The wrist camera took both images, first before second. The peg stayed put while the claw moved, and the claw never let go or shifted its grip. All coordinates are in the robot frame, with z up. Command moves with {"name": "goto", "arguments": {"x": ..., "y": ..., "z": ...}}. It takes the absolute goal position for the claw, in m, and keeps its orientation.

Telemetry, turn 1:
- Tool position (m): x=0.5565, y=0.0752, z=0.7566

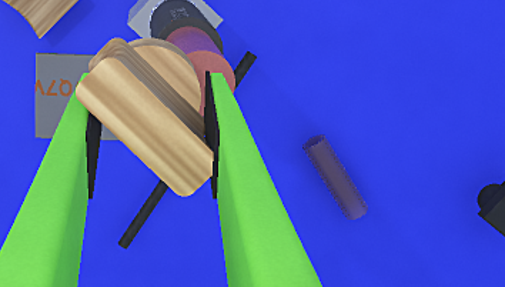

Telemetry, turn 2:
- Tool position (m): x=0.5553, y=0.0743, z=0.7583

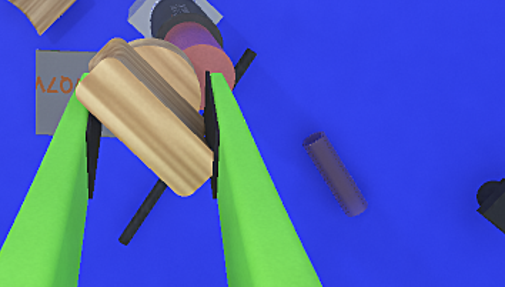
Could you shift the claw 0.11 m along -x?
{"name": "goto", "arguments": {"x": 0.4453, "y": 0.0743, "z": 0.7583}}
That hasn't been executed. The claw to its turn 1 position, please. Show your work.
Now at x=0.5553, y=0.0743, z=0.7583
Move by x=0.0012, y=0.0009, z=-0.0017
x: 0.5553 + 0.0012 = 0.5565
y: 0.0743 + 0.0009 = 0.0752
z: 0.7583 - 0.0017 = 0.7566
=> {"name": "goto", "arguments": {"x": 0.5565, "y": 0.0752, "z": 0.7566}}
